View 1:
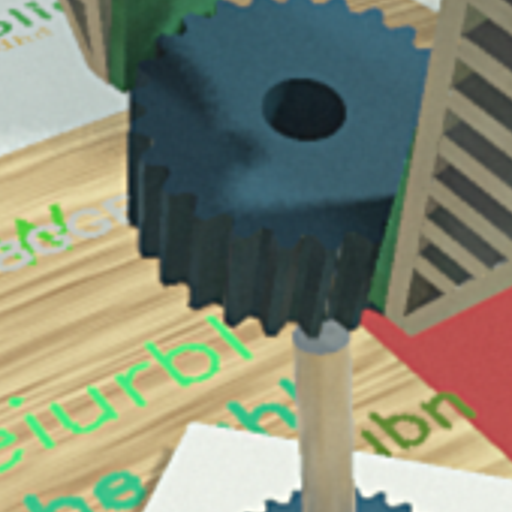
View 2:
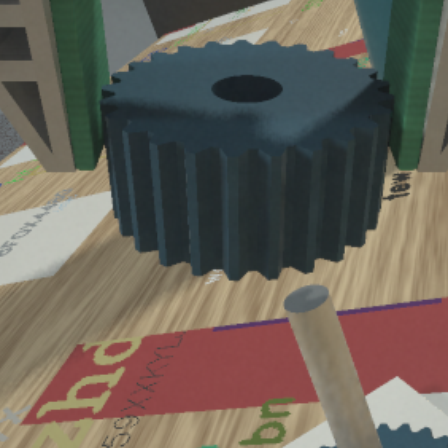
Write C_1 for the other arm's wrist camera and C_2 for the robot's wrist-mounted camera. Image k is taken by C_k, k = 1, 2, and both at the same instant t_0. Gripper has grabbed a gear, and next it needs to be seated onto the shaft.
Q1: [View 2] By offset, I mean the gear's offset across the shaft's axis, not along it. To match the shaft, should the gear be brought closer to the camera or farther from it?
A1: Farther

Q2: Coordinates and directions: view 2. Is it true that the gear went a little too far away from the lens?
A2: No

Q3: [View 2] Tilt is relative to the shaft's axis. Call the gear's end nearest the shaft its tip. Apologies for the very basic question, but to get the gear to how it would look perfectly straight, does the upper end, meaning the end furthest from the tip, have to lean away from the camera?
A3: Yes

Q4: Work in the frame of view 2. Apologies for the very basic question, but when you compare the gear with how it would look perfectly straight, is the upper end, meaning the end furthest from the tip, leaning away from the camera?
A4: No

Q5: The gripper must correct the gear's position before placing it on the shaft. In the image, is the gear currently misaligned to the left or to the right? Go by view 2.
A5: To the left

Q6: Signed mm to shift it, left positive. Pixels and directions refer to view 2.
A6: -3 mm

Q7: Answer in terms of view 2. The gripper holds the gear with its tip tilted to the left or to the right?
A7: The tip is tilted to the left.

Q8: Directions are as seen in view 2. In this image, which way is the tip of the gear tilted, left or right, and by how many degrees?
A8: Left, 18 degrees

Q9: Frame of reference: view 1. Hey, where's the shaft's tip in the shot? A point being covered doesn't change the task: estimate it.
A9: [321, 335]

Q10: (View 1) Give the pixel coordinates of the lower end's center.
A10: [287, 203]

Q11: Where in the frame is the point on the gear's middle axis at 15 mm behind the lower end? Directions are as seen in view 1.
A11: [303, 112]

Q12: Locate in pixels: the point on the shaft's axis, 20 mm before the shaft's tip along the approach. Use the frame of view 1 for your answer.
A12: [315, 191]

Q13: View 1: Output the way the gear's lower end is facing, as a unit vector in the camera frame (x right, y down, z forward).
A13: [-0.15, 0.41, 0.90]

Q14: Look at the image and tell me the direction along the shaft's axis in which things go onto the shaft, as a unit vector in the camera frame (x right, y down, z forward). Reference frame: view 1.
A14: [0.01, 0.68, 0.73]

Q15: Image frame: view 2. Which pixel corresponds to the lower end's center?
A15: [246, 199]

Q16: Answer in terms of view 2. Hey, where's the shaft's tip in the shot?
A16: [306, 298]

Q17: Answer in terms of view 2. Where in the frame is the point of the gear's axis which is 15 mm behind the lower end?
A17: [247, 92]

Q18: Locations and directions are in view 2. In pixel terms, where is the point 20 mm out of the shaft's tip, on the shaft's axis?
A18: [261, 176]

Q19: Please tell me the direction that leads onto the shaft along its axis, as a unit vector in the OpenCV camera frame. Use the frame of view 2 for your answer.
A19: [0.33, 0.84, 0.42]

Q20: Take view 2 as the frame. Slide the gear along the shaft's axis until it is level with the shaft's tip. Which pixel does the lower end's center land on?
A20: [288, 309]

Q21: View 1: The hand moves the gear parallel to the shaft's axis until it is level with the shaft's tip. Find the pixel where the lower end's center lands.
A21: [295, 332]
